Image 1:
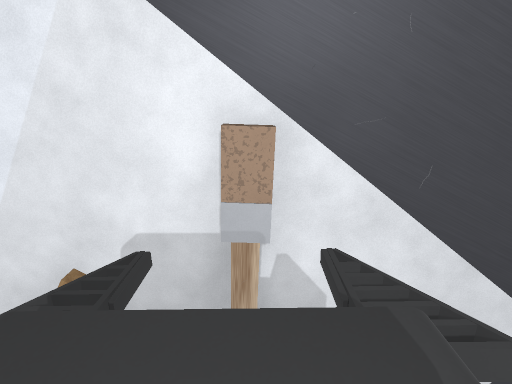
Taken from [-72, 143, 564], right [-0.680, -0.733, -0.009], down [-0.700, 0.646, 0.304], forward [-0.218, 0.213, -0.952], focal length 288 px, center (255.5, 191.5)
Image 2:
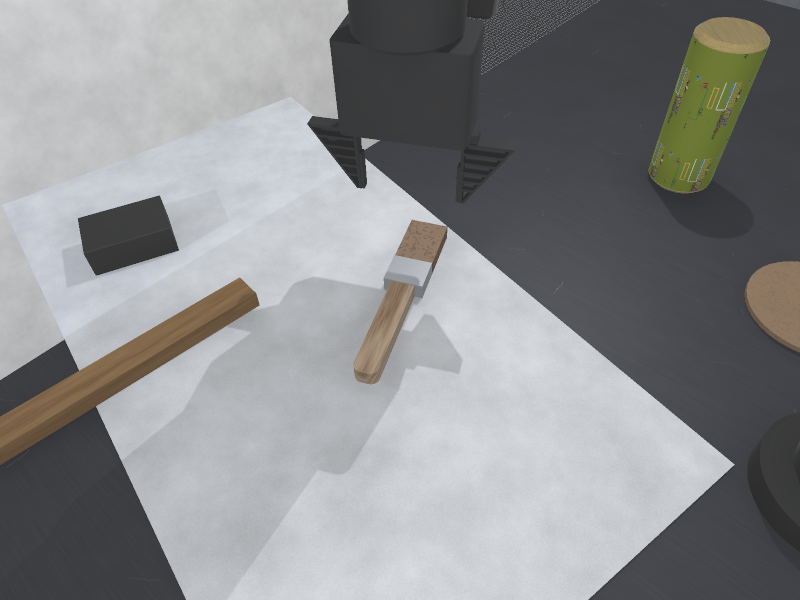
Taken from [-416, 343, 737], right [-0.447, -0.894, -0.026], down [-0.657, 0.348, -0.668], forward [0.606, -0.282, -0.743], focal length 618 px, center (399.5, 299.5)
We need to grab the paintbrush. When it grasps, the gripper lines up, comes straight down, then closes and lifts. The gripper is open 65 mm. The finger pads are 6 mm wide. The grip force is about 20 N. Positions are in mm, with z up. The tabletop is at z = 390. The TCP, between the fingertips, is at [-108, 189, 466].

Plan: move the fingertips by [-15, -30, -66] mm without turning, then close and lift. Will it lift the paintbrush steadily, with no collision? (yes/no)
no

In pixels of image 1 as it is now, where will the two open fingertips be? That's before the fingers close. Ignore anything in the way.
[242, 186] and [352, 184]
